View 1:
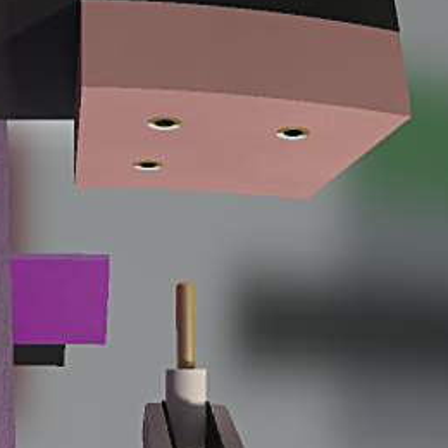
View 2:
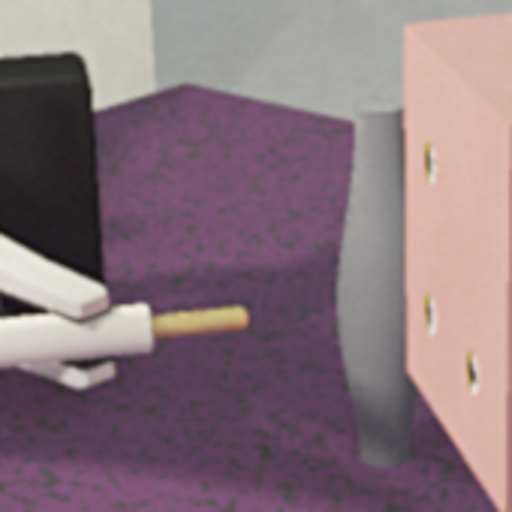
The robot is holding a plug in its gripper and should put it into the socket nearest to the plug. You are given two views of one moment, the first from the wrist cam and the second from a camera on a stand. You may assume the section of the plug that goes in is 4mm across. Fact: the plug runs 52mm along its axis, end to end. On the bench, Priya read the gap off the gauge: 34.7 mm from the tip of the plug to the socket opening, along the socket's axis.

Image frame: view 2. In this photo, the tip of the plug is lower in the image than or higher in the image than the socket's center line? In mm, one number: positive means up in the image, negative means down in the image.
3.0
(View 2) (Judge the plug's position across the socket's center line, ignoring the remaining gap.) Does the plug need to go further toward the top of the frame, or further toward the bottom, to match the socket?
Further toward the bottom
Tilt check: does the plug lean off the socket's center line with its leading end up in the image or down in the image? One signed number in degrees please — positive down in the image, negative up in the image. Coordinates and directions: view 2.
0
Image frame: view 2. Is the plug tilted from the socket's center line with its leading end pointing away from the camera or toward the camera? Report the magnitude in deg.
1° away
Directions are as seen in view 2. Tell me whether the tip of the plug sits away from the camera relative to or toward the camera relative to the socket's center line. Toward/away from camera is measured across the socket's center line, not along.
Toward
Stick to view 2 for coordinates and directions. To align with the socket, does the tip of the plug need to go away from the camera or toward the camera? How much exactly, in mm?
3.2 mm away
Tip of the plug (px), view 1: (185, 283)
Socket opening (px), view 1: (164, 123)
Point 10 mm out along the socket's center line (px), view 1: (165, 166)
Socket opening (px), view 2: (430, 314)
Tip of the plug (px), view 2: (245, 317)
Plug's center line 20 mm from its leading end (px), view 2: (137, 329)
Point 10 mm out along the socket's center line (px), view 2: (376, 320)
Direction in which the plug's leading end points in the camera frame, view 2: [0.99, -0.12, 0.10]
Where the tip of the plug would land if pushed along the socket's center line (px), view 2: (432, 297)
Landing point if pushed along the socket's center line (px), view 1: (181, 127)
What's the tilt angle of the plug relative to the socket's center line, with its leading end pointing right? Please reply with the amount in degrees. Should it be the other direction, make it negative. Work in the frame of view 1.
0
